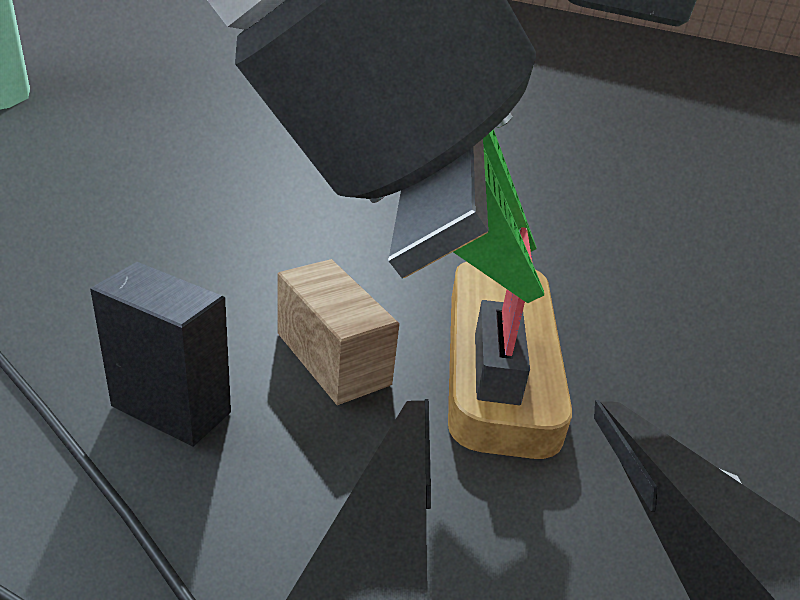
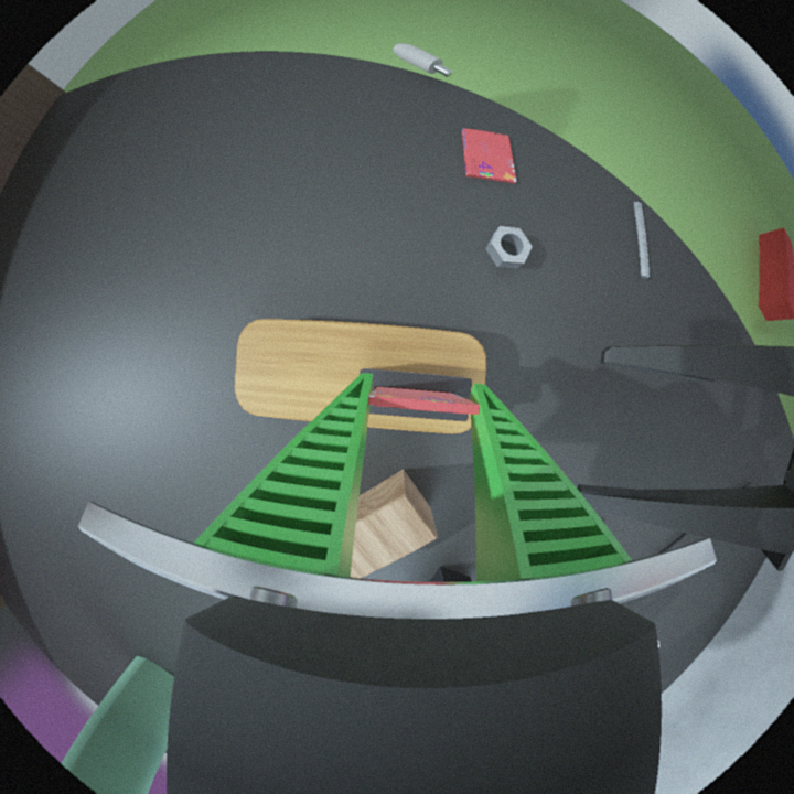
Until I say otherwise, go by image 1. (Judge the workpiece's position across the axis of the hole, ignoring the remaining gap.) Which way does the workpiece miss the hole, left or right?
right
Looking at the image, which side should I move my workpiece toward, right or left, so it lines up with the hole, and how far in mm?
Left, 1 mm
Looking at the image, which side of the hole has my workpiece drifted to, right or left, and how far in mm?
Right, 1 mm
